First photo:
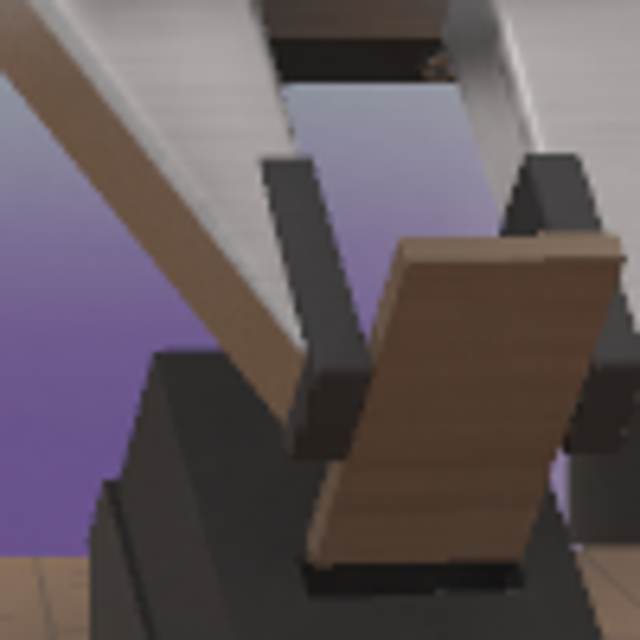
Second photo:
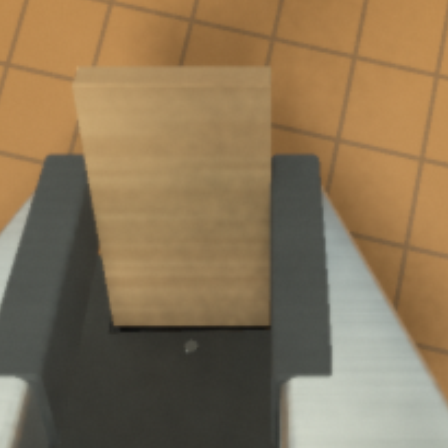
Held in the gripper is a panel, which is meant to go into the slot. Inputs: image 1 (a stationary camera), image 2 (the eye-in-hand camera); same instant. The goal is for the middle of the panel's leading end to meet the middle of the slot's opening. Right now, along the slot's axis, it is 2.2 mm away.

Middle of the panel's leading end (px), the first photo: (413, 551)
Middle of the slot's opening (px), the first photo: (414, 575)
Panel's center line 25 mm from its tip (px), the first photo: (461, 404)
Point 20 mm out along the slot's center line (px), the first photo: (452, 459)
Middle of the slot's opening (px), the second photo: (193, 315)
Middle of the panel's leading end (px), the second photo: (192, 316)
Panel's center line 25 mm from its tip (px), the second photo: (184, 211)
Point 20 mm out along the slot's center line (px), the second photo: (186, 234)
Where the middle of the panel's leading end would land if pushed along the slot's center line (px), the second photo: (193, 324)
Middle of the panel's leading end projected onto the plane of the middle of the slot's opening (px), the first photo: (409, 563)
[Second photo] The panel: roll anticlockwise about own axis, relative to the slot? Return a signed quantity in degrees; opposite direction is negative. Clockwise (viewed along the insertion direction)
-1
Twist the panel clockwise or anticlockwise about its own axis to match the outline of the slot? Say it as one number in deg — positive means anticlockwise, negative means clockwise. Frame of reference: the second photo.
1
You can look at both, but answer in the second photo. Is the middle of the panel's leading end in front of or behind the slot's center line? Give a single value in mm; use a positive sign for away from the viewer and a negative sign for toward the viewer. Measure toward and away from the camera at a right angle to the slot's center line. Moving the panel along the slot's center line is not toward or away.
-1.7
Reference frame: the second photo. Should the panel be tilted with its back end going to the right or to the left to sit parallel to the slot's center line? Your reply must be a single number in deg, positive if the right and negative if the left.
0
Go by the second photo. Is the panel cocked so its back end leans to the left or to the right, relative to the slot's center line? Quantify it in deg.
0°
